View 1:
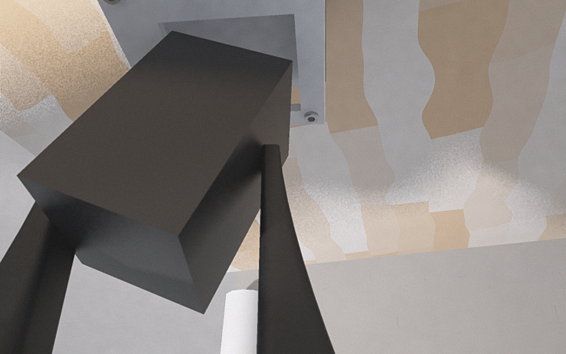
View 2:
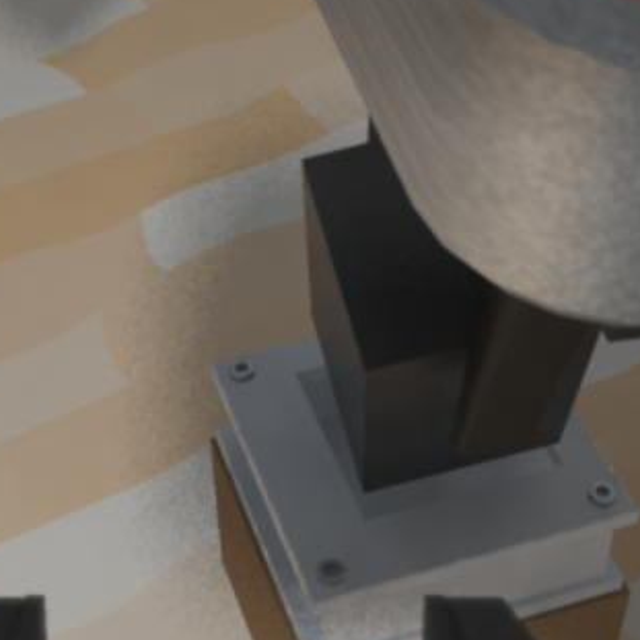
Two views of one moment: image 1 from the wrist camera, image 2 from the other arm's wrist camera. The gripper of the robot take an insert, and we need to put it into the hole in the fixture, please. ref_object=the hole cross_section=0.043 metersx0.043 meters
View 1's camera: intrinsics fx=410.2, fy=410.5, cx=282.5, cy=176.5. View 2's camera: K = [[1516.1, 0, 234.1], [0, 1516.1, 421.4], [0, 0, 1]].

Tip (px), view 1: [234, 97]
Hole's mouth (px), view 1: [237, 71]
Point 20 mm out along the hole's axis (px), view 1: [232, 114]
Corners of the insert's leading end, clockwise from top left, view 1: [171, 30], [292, 60], [288, 155], [191, 125]
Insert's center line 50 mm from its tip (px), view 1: [152, 209]
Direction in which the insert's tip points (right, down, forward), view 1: [0.37, -0.71, 0.60]
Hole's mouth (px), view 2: [425, 417]
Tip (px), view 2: [432, 378]
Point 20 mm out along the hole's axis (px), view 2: [429, 350]
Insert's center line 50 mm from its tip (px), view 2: [446, 269]
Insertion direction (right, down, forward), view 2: [0.05, 0.67, 0.74]
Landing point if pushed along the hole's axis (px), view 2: [429, 416]
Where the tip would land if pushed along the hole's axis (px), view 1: [237, 74]
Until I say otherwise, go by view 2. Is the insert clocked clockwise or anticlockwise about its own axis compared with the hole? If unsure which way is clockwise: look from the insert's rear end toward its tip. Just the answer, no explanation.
Clockwise
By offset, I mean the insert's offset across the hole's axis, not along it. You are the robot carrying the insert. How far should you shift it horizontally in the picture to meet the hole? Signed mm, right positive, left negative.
-1.0 mm
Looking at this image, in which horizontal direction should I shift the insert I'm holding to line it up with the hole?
To the left.
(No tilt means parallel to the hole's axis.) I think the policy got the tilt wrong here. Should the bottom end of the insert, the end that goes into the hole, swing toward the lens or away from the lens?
toward
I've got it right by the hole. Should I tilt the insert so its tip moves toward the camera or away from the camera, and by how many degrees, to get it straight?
Tip toward the camera, 21.5°
